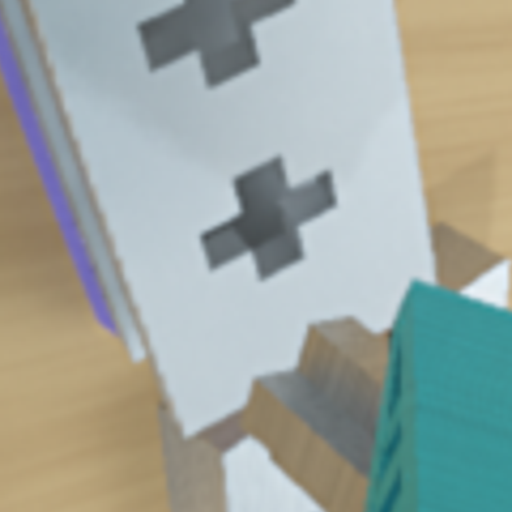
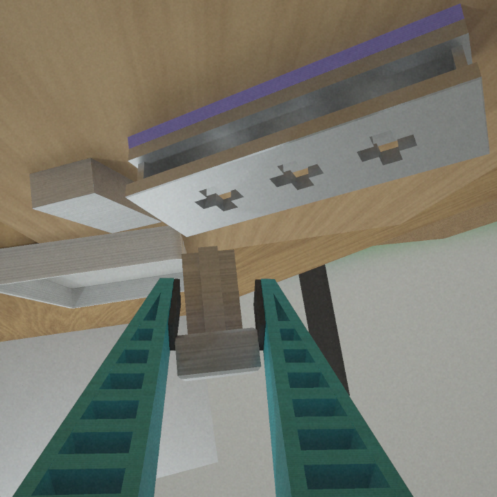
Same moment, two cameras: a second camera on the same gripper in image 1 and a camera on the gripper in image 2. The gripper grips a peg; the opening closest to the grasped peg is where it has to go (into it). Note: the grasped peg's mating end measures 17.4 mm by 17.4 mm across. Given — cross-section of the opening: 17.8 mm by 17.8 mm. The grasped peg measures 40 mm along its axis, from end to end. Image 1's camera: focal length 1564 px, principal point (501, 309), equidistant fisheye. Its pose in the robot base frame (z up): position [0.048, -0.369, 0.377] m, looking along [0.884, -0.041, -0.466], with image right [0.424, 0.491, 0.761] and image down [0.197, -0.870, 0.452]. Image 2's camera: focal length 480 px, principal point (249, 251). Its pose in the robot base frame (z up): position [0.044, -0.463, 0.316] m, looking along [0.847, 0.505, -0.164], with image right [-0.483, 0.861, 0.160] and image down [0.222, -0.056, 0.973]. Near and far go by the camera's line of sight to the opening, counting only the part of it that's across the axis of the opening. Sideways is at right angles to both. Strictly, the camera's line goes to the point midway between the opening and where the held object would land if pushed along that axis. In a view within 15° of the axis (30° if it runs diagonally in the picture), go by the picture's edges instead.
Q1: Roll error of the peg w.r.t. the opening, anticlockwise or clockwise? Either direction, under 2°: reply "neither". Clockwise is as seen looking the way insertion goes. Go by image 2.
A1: clockwise
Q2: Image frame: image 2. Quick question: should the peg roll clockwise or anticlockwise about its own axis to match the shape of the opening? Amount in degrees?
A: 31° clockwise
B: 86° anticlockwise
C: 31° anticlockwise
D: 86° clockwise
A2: C
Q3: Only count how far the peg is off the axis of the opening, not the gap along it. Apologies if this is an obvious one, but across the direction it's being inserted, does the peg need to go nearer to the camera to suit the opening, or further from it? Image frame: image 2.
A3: further
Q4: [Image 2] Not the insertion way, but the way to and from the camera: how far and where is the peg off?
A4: 7.7 mm too close to the camera
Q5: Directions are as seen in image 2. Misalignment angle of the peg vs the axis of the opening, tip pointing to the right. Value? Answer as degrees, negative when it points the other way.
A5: -5
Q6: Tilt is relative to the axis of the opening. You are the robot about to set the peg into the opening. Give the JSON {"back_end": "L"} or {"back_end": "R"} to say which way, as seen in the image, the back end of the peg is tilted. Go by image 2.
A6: {"back_end": "R"}
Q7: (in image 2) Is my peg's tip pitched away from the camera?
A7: No.
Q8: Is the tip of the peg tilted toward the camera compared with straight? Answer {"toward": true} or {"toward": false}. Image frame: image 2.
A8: {"toward": true}
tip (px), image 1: (309, 388)
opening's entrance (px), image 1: (270, 220)
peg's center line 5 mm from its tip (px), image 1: (338, 414)
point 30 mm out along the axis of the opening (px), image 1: (400, 379)
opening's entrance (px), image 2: (219, 199)
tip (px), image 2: (207, 254)
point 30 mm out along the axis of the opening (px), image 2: (219, 274)
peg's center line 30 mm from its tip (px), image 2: (216, 344)
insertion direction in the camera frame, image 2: [-0.03, -0.91, 0.40]
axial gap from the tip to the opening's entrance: 2.56 cm
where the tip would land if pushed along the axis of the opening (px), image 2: (208, 188)
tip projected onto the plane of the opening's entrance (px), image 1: (205, 249)
